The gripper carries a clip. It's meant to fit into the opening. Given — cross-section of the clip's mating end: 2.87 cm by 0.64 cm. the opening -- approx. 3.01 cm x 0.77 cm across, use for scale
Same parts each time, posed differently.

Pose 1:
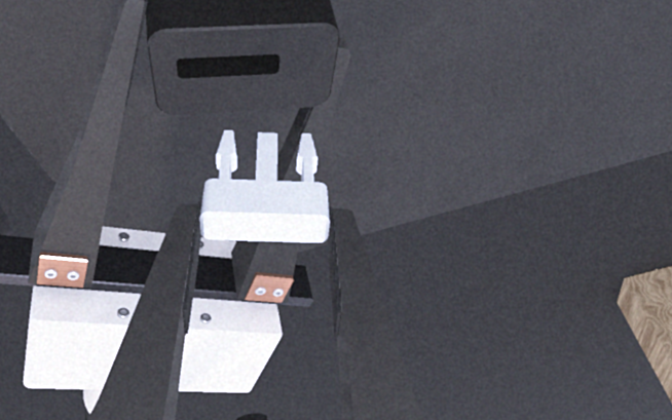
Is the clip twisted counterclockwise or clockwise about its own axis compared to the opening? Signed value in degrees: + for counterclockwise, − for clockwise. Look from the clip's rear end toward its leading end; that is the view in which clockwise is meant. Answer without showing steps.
0
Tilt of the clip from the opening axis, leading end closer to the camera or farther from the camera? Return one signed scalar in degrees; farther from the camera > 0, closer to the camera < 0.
16
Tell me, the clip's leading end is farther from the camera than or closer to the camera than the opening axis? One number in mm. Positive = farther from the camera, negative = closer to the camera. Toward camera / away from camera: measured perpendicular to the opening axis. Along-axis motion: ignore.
14.6
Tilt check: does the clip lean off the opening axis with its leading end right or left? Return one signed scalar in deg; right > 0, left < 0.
7
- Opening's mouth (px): [228, 66]
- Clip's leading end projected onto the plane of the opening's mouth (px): [259, 97]

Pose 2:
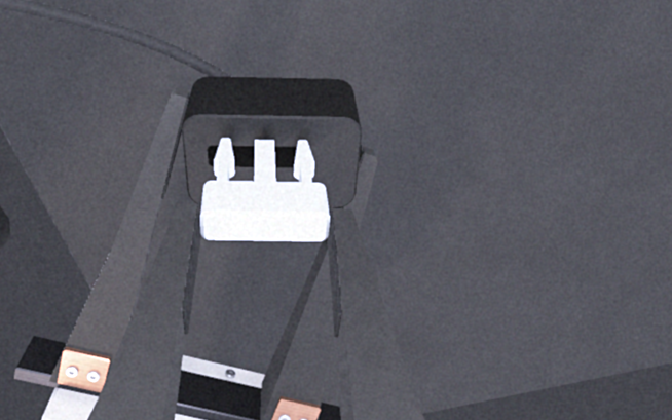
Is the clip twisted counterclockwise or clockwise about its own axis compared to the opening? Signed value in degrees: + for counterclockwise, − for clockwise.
-2
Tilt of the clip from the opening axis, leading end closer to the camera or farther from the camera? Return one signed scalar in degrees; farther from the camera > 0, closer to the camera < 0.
0
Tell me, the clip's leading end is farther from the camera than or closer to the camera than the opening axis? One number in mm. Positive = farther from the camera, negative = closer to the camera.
-5.5
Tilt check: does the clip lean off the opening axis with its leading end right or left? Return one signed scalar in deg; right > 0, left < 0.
-2
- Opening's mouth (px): [256, 156]
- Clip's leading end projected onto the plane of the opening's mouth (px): [264, 141]

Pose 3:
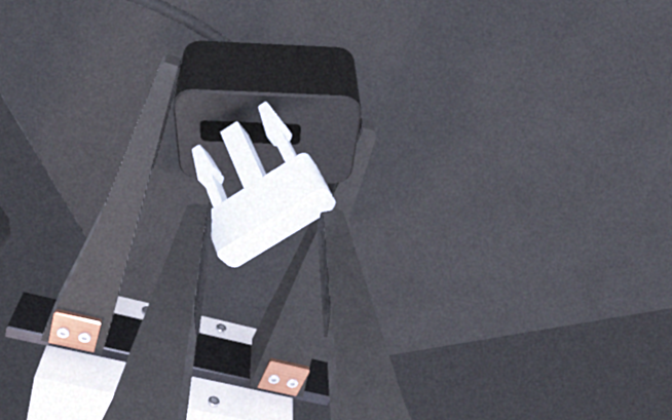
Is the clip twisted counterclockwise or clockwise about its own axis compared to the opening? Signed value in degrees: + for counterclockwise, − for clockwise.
30
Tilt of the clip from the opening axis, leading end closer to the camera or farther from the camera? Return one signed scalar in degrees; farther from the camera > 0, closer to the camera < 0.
-2
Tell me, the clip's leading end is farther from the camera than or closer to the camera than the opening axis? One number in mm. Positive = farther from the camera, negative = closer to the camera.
-2.7
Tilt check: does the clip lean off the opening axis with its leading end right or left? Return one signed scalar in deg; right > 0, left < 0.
-19
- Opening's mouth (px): [250, 132]
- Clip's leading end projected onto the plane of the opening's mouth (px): [234, 123]

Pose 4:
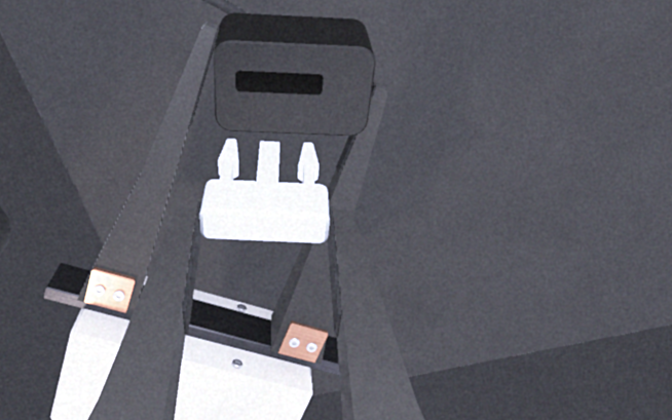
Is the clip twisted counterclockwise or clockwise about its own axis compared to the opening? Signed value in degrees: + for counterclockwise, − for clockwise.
0
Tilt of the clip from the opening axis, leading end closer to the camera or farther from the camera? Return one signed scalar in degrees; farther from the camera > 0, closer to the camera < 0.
1
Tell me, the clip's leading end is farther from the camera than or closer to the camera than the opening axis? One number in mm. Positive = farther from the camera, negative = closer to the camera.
4.7
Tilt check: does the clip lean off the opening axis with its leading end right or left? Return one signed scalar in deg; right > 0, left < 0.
1
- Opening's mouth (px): [279, 82]
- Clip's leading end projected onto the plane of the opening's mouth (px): [271, 95]

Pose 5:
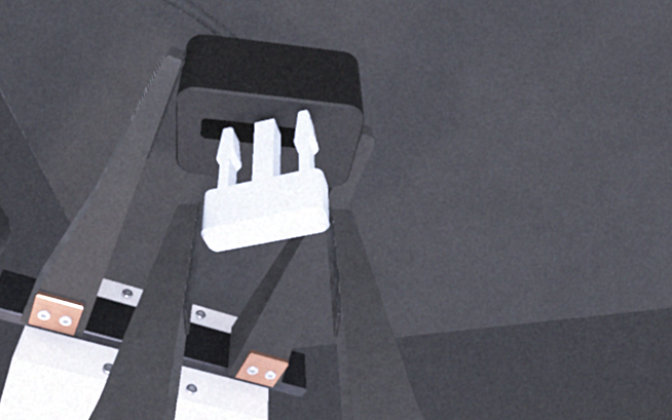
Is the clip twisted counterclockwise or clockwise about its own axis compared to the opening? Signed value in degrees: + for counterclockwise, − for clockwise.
24
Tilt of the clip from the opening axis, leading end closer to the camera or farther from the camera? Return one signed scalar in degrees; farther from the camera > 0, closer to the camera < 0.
-2
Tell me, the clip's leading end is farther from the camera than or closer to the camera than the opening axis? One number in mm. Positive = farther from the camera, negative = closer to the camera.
-3.3
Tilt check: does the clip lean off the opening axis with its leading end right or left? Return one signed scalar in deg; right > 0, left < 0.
-1
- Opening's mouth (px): [251, 133]
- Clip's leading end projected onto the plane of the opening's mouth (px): [268, 125]

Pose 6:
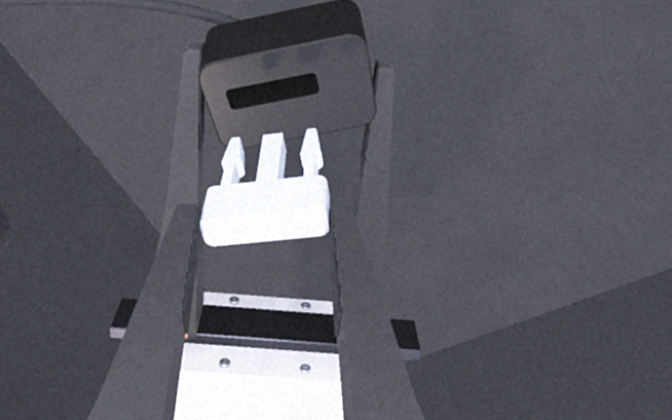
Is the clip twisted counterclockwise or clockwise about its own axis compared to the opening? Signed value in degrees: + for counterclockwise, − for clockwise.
-2
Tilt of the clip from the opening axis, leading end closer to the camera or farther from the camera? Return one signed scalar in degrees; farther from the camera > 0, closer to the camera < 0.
1
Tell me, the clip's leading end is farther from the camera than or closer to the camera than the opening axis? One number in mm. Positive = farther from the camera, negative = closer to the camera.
2.6
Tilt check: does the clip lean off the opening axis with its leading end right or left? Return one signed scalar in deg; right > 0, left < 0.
4
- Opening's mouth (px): [272, 91]
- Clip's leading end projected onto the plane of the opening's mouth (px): [275, 98]

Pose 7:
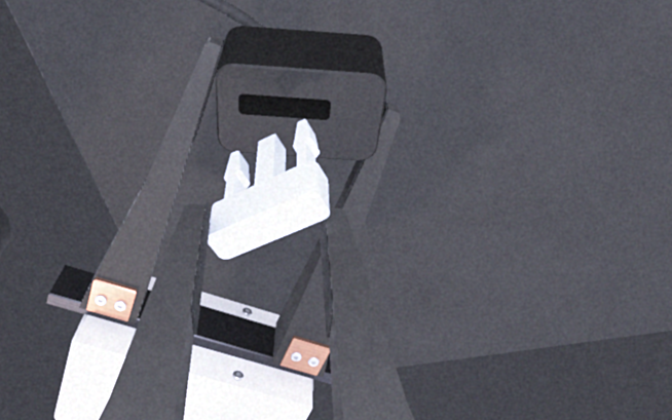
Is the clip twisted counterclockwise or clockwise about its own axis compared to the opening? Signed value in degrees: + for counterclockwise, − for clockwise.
32
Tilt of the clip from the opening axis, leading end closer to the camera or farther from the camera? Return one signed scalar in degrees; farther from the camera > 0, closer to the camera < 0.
3
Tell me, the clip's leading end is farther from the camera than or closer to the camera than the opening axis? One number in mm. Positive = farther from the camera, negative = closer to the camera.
-0.5
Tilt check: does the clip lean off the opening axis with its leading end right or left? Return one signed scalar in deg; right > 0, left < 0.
-2
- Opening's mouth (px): [284, 107]
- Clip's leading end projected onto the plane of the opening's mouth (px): [276, 104]

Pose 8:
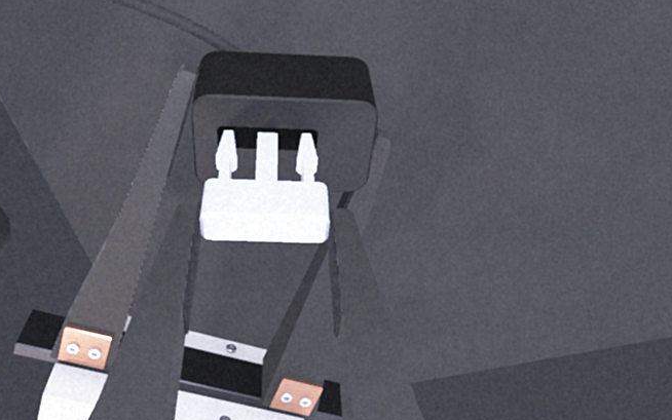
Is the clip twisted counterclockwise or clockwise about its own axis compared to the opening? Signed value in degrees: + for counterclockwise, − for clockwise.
0
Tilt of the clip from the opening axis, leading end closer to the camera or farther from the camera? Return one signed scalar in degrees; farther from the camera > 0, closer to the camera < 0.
0
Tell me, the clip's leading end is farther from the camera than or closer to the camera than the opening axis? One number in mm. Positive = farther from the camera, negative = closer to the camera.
0.0
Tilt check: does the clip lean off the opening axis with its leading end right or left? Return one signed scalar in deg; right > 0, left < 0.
0
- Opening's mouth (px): [267, 138]
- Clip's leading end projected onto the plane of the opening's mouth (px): [267, 138]
